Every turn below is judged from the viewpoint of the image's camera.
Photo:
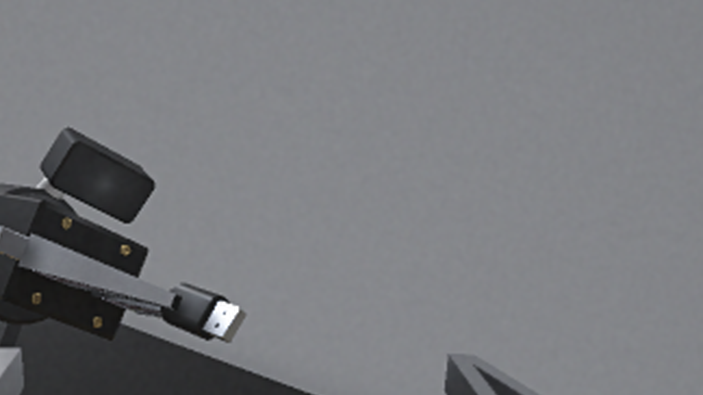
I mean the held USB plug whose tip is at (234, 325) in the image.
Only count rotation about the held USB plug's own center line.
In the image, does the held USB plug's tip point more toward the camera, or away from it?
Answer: toward
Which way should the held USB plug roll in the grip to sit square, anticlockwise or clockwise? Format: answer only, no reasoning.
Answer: anticlockwise
